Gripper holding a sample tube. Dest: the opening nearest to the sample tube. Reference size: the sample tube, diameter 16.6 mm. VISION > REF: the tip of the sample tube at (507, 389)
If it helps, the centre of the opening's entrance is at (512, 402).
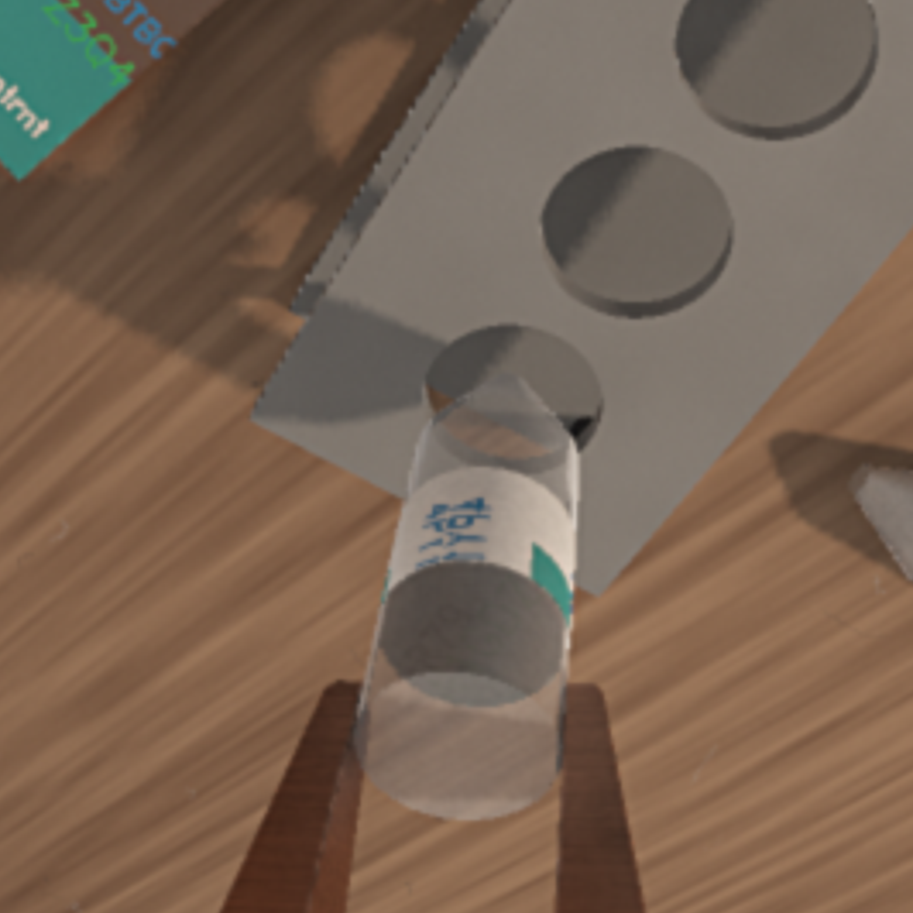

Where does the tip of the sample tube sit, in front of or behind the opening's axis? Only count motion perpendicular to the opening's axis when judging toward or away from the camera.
In front

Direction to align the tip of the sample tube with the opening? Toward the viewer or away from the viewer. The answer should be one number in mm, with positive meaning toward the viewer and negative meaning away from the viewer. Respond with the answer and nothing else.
-3

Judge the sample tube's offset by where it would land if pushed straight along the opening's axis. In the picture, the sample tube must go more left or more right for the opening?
More right

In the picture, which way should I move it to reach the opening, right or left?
right

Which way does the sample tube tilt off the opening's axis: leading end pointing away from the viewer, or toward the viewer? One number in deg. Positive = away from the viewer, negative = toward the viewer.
2
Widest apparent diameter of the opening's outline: 180 px
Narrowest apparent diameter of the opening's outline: 149 px
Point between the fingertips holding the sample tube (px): (466, 700)
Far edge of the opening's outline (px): (504, 474)
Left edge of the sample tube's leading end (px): (489, 386)
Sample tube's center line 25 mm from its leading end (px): (488, 524)
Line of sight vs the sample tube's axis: 31°
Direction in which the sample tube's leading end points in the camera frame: [0.01, -0.52, 0.86]
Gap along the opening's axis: 2 mm
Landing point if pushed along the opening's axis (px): (509, 376)
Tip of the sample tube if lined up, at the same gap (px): (510, 415)
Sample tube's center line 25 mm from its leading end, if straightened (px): (491, 531)
